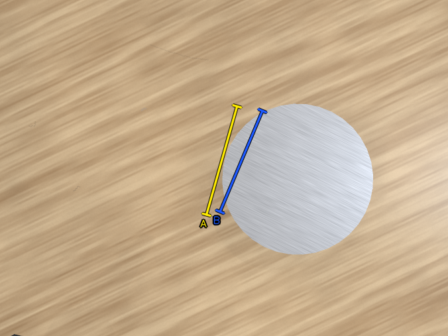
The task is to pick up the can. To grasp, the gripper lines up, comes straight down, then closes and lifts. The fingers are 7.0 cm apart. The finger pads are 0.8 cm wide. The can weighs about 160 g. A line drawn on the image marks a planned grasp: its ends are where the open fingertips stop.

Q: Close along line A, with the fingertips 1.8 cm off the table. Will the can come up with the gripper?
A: No.
